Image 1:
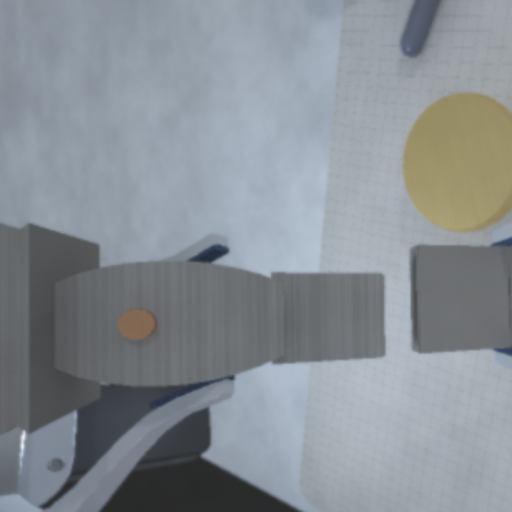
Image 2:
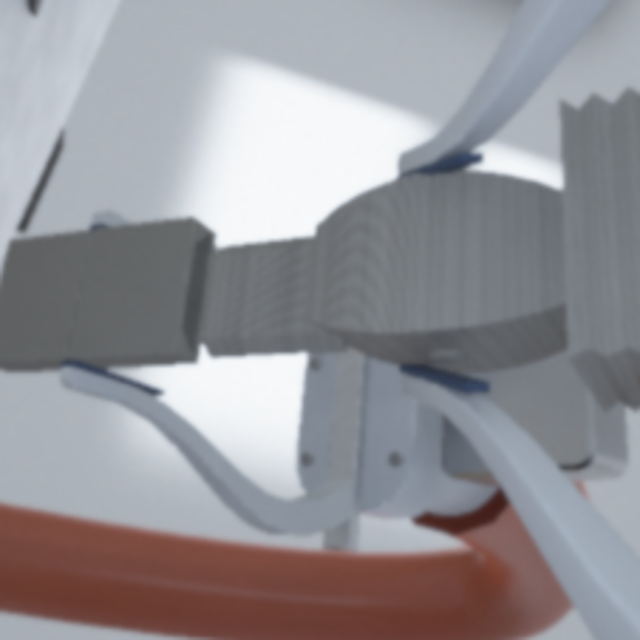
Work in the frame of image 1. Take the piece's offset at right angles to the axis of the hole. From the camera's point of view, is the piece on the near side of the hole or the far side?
The far side.

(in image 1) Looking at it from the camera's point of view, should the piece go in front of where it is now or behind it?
front

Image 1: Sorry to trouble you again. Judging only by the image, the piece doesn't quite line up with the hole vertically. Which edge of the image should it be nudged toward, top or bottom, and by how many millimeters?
Top, 4.2 mm

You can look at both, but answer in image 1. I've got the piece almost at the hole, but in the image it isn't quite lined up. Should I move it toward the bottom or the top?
top
